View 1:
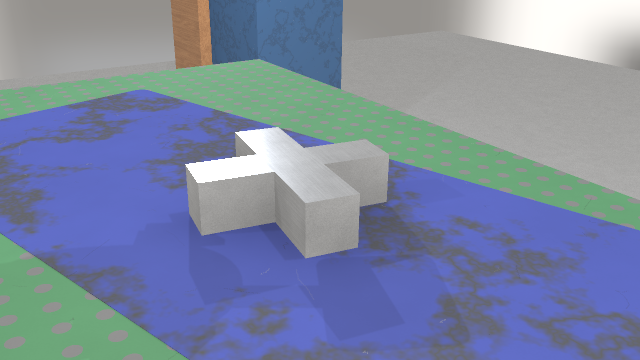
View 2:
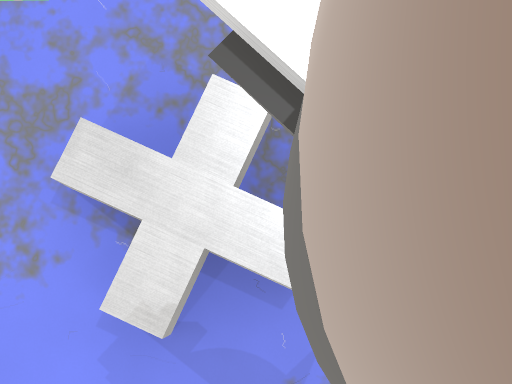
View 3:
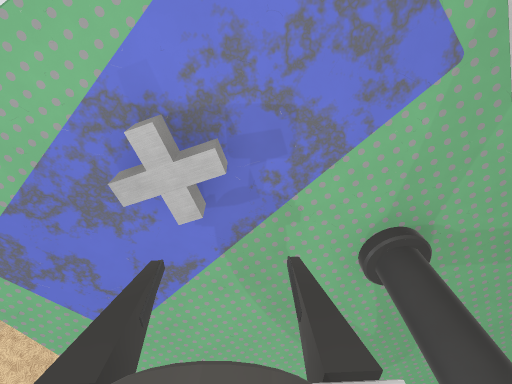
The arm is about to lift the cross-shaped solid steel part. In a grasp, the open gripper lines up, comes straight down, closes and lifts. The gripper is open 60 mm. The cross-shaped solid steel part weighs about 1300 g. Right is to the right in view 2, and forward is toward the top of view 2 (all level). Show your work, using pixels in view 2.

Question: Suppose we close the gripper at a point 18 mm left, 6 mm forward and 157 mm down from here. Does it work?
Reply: Open fingertips: (251, 209) and (353, 304)
Their height above the table: 17 mm
Way in: a finger hits the cross-shaped solid steel part at (245, 209).
Answer: No
